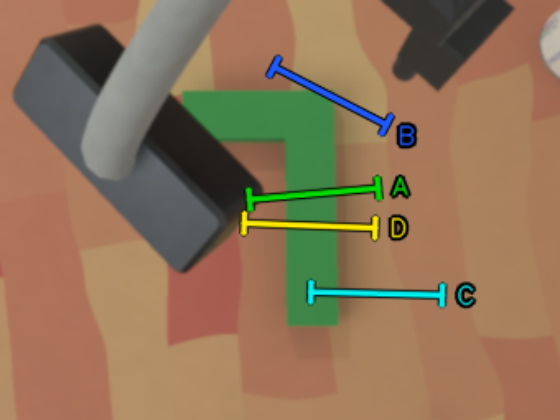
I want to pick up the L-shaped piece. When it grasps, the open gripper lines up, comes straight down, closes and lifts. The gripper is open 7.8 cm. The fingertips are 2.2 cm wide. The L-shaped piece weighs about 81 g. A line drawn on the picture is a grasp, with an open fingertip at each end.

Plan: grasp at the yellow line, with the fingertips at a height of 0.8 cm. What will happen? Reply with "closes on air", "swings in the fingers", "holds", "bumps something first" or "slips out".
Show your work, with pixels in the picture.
Open fingertips: (244, 223) and (375, 228)
Way in: clear.
The fingers overlap it by 0.7 cm from their tips.
Width at the pads: 2.9 cm
Once gripped, the pads press on it head-on.
Weight: about 81 g
Center of mass: (286, 177), 3.2 cm horizontally from the middle of where it's gripped
The pads can hold that.
Answer: holds
